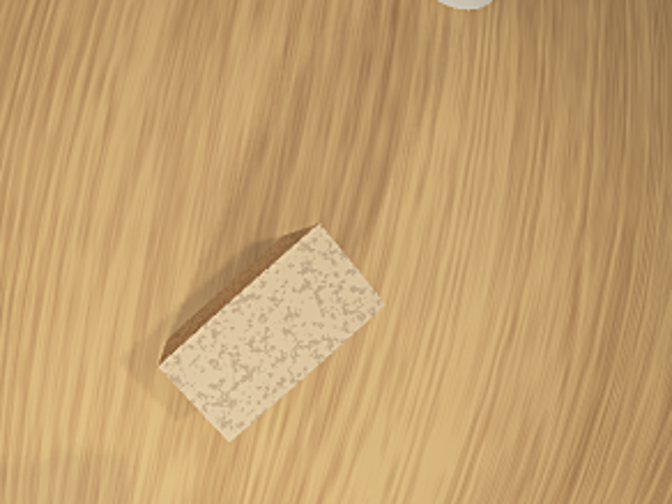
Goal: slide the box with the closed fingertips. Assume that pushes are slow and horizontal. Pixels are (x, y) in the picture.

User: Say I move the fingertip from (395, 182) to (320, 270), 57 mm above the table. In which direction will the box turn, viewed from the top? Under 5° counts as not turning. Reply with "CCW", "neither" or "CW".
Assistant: neither
